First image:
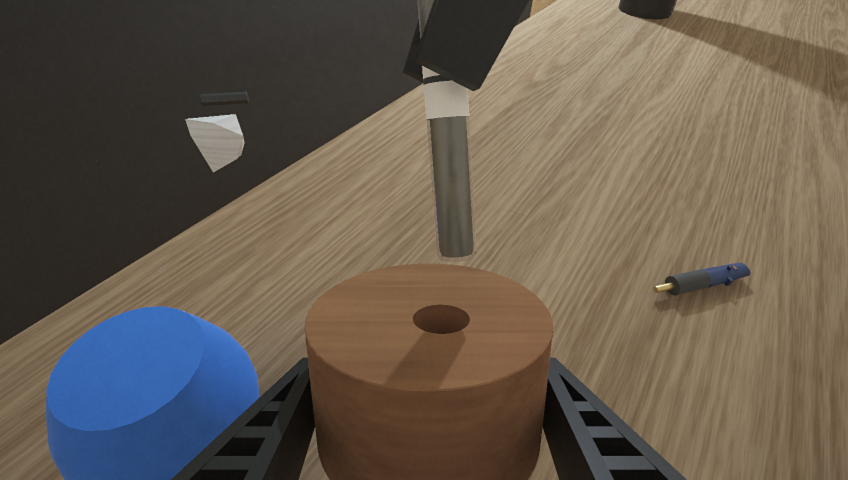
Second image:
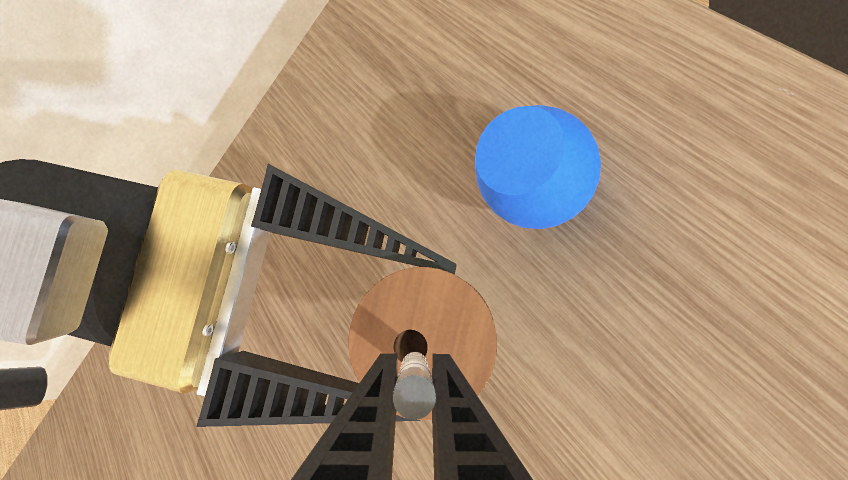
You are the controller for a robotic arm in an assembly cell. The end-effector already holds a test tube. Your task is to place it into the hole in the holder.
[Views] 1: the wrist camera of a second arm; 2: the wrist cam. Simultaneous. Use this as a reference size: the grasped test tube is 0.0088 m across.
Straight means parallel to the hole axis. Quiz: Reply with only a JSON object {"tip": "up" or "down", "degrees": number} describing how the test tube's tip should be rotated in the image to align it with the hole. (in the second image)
{"tip": "up", "degrees": 2}
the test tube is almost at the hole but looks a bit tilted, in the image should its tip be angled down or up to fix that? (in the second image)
its tip should be angled up.
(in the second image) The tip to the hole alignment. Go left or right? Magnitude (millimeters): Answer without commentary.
Left, 3.6 mm
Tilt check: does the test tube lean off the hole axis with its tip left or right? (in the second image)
Left
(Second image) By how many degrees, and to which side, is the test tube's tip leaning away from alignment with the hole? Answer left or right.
9 degrees, left
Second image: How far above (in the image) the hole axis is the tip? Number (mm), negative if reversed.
-4.4
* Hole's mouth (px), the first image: (441, 318)
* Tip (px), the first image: (457, 257)
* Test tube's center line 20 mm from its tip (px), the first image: (450, 165)
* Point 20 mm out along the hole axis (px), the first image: (442, 232)
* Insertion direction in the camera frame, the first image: [0.00, 0.94, 0.34]
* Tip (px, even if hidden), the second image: (414, 365)
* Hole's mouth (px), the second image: (410, 347)
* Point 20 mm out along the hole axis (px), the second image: (400, 354)
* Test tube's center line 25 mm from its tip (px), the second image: (414, 375)
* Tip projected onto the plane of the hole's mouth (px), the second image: (420, 359)
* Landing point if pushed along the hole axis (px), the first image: (455, 308)
